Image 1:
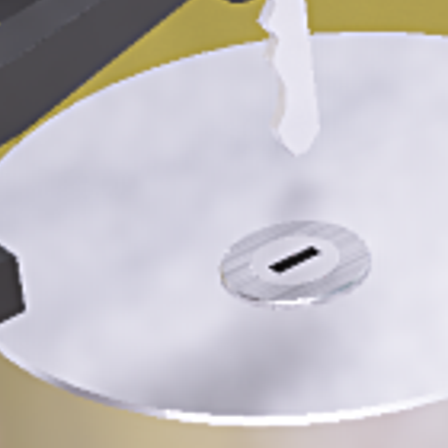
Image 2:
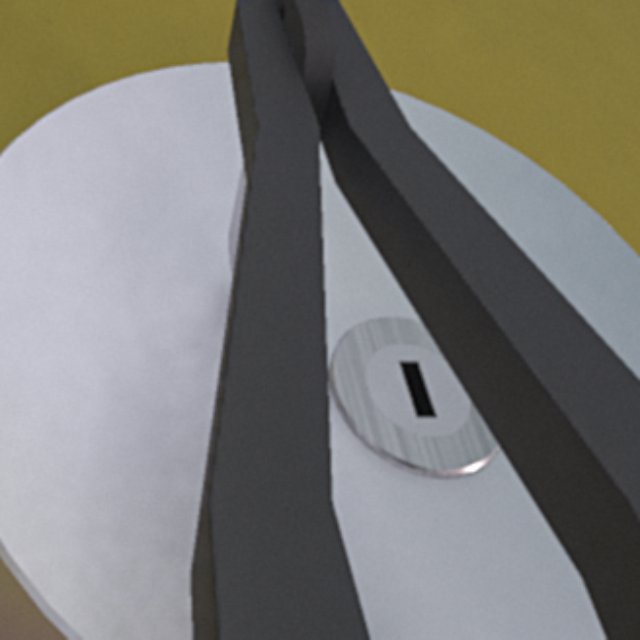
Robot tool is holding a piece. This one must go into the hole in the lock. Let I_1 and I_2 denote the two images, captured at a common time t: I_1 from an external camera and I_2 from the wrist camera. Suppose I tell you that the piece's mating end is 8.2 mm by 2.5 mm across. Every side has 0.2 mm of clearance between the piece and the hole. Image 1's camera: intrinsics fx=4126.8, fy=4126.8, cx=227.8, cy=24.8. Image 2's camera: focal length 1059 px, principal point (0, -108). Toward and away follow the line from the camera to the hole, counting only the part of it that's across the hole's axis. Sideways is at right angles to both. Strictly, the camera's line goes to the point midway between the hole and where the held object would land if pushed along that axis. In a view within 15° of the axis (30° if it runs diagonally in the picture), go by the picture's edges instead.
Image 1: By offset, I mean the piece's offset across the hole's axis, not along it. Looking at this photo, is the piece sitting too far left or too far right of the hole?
It's sitting too far right.
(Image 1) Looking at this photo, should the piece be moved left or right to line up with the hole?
It should be moved left.
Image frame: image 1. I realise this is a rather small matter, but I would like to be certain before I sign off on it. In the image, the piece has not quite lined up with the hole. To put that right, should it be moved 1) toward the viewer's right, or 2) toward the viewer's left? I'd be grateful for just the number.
2
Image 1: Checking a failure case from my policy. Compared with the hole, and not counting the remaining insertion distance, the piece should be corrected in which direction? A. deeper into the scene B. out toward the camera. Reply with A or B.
B
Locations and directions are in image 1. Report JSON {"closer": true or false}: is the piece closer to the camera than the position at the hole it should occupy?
{"closer": false}
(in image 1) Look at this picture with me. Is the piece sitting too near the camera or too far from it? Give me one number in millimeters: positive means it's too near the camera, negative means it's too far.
-28.8 mm
